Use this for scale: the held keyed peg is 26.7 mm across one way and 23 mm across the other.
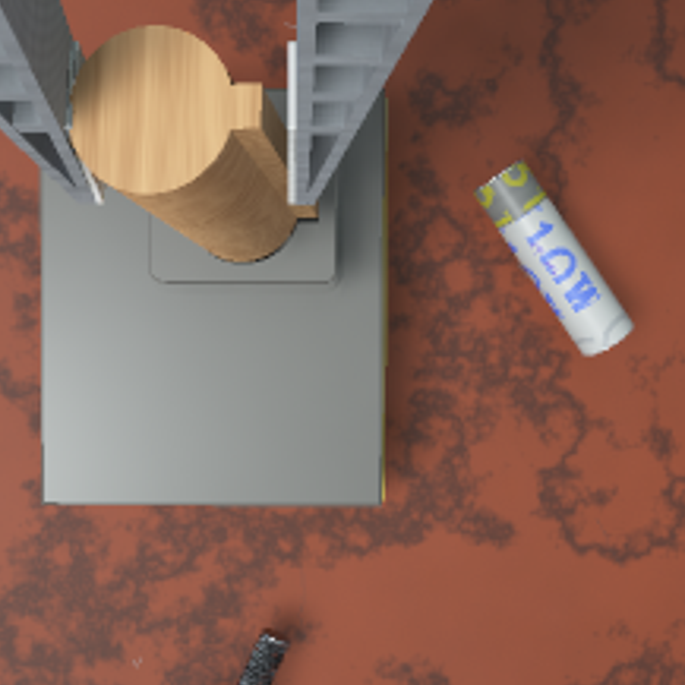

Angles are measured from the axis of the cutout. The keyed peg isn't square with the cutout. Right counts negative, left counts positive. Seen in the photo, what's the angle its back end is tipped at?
8°
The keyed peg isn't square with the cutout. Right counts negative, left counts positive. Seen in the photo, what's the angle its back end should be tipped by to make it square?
-8°
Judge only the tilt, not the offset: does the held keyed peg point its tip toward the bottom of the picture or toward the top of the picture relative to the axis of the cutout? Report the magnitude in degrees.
5° down
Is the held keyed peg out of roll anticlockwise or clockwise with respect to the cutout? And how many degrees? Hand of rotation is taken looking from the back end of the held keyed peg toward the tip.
0°
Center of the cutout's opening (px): (243, 206)
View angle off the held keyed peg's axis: 16°
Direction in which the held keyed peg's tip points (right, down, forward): [0.15, 0.06, 0.99]
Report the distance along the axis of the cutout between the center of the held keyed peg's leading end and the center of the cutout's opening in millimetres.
Can't tell exactly when looking along the axis: probably 0 to 15 mm. A side view would settle it.
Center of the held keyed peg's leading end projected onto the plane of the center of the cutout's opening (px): (243, 206)
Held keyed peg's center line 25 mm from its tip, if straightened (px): (235, 189)
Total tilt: 10°
